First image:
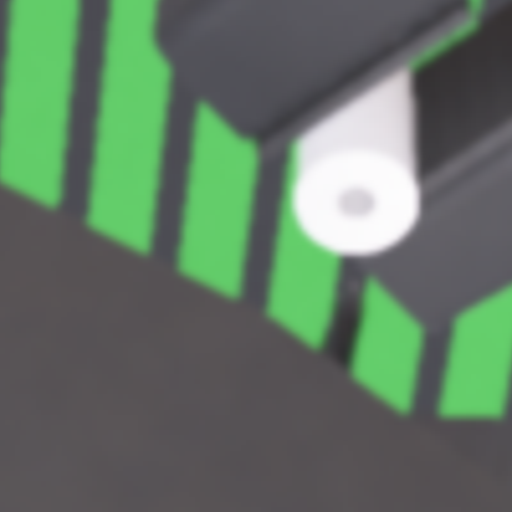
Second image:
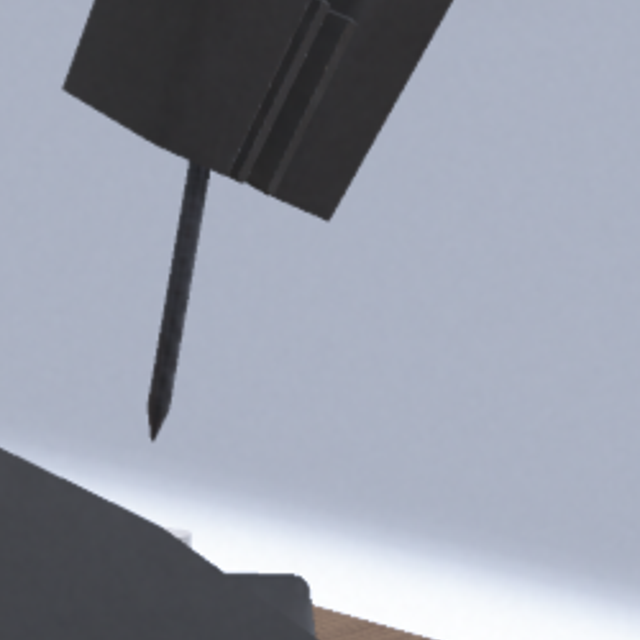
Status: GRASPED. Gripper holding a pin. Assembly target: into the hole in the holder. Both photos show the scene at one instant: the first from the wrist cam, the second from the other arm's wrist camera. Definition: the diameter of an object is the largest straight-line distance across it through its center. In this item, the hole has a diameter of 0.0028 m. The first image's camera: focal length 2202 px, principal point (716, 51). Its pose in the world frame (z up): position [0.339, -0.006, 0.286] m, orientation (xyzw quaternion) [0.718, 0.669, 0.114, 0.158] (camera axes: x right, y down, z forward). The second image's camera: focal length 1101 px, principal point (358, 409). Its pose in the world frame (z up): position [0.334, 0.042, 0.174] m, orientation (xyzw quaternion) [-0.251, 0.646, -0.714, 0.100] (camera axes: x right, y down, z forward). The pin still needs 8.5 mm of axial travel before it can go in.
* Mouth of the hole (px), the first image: (356, 203)
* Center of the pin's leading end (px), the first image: (356, 282)
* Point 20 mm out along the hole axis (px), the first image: (356, 404)
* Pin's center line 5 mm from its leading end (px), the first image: (343, 327)
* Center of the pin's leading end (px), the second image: (152, 441)
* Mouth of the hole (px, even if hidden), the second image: (151, 533)
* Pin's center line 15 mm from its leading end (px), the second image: (179, 282)
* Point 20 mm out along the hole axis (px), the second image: (153, 316)
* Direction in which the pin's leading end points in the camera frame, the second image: [-0.16, 0.99, -0.04]
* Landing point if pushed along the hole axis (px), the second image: (151, 533)
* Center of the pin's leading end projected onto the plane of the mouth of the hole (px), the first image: (356, 203)
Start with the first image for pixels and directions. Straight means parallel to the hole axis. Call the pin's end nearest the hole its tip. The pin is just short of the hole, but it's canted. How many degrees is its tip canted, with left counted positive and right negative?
-9°
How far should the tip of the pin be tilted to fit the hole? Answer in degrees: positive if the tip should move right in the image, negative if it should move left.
-9°
